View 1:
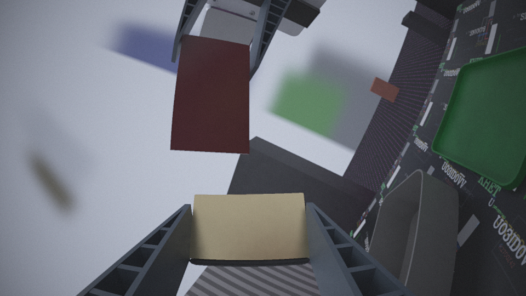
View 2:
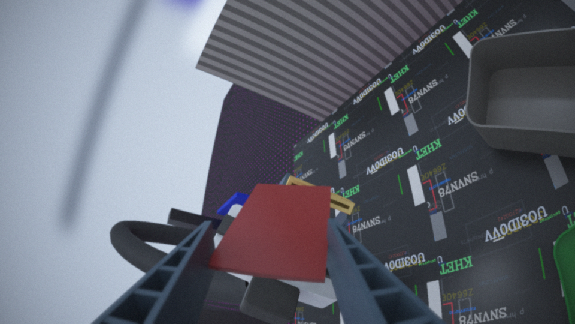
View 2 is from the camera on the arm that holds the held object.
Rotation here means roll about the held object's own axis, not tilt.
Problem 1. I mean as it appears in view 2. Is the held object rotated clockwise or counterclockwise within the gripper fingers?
Counterclockwise
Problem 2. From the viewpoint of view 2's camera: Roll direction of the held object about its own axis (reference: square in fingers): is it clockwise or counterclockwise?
Counterclockwise
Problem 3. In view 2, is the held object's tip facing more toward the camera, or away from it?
Away
